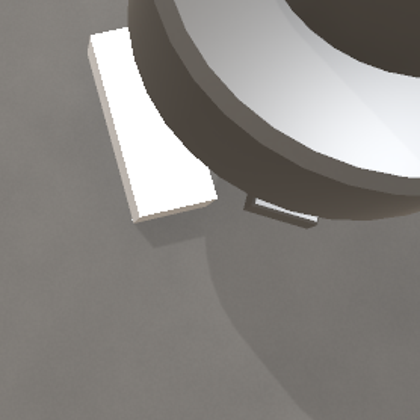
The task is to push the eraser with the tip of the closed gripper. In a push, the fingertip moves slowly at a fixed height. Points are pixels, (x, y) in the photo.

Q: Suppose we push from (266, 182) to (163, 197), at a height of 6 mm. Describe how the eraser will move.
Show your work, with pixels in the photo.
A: In the photo, it goes mostly left.
The center of mass is at (148, 121).
The push's line passes below the center of mass.
Pushing left, below the center of mass, turns it clockwise.
Answer: It slides, and turns clockwise by about 30° (seen from above).
